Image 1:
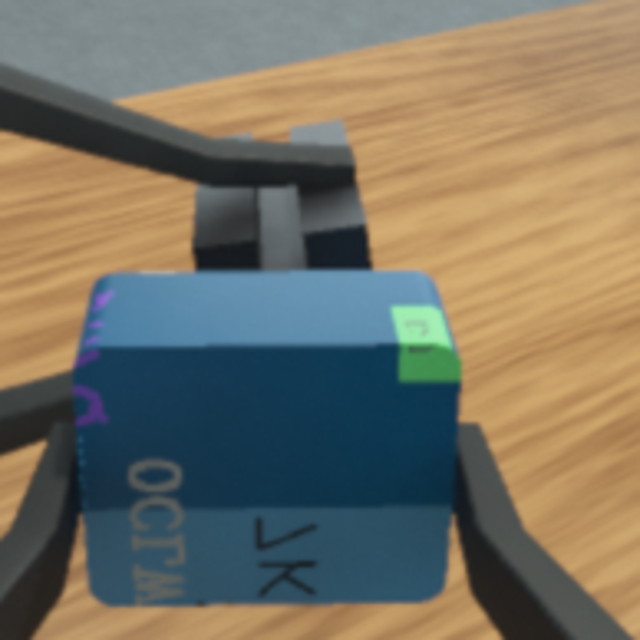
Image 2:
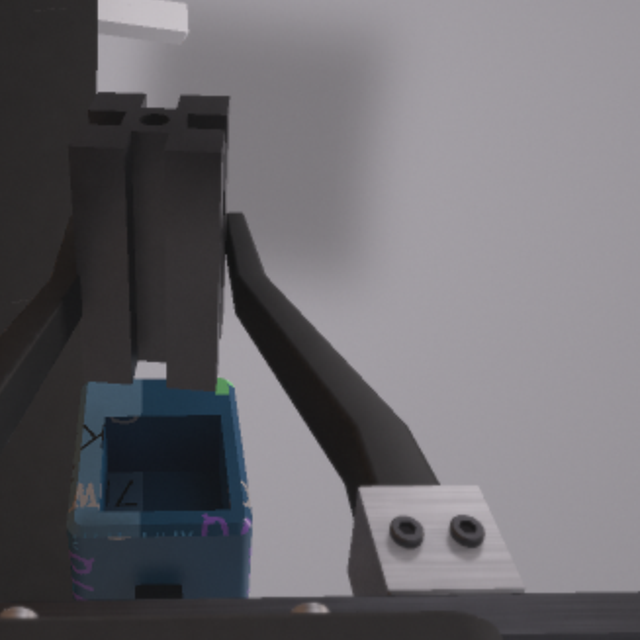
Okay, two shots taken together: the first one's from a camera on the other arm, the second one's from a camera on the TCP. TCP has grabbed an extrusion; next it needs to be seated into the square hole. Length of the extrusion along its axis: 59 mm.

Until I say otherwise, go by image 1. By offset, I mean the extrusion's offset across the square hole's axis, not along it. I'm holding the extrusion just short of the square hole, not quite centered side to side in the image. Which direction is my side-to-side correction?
Leftward.
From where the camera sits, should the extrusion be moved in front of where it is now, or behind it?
in front
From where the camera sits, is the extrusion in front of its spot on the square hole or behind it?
behind
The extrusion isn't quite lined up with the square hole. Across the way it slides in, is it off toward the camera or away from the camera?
away
